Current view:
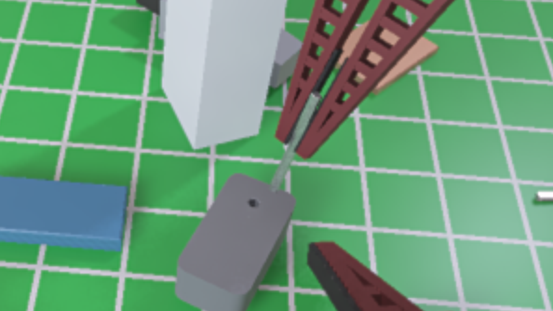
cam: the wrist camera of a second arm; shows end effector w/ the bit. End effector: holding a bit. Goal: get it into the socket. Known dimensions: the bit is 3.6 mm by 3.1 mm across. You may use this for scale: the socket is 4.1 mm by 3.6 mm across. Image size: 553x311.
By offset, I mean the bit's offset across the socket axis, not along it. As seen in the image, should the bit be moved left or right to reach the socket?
Left

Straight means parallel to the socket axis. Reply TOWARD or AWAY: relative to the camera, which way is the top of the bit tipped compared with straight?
AWAY

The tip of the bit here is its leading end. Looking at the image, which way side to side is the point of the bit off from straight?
Left
